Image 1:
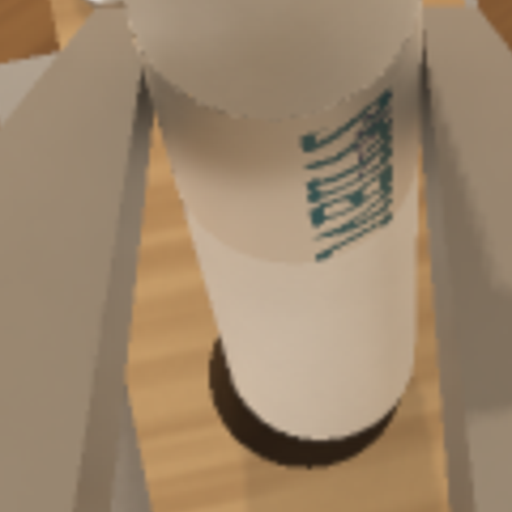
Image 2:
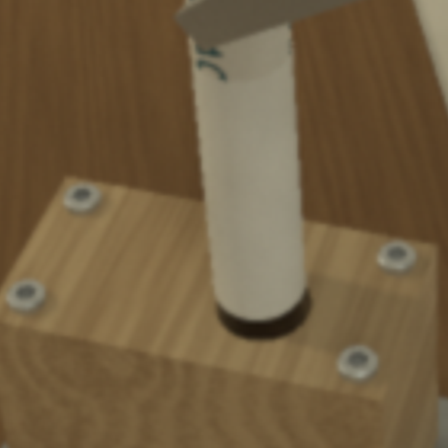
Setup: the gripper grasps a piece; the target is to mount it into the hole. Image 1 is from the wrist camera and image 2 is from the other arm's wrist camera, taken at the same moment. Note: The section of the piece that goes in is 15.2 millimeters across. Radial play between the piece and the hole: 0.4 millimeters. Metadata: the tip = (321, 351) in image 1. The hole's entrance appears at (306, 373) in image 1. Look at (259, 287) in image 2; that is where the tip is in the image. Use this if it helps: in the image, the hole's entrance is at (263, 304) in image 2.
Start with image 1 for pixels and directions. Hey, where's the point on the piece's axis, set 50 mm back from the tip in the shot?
(296, 161)

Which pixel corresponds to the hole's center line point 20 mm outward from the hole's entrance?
(305, 306)

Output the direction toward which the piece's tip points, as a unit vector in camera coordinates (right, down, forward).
[0.08, 0.29, 0.95]

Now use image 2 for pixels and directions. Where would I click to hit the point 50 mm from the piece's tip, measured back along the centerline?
(242, 63)

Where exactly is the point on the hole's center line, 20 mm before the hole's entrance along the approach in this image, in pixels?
(257, 216)

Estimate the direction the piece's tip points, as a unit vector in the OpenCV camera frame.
[0.02, 0.82, 0.58]

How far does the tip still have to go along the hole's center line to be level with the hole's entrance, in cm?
0.2 cm

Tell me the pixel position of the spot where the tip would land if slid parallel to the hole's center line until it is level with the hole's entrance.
(260, 296)

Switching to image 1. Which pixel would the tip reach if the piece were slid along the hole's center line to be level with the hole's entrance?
(321, 357)

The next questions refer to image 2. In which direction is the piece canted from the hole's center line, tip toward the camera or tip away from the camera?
Away

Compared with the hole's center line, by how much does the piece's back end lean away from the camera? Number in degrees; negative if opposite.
-2

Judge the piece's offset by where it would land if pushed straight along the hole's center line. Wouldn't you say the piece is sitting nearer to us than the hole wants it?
No

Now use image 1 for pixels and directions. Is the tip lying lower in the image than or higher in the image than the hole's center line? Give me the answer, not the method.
Higher

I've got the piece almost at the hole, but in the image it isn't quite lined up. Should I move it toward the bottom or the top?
bottom

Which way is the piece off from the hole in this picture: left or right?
right
